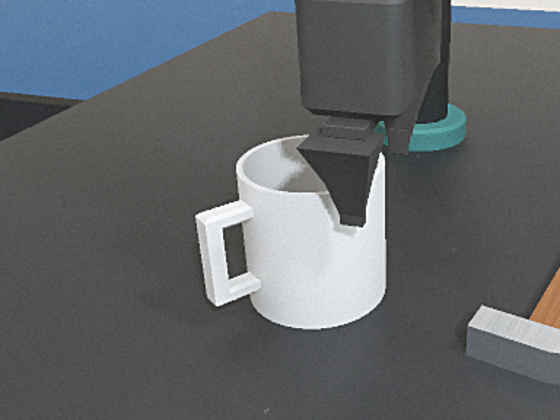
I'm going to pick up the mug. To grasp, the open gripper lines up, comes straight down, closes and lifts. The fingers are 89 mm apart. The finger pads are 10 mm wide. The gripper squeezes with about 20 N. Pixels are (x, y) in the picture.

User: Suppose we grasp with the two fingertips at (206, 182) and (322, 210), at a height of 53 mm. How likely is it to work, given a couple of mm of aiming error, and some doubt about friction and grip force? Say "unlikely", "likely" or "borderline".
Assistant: likely
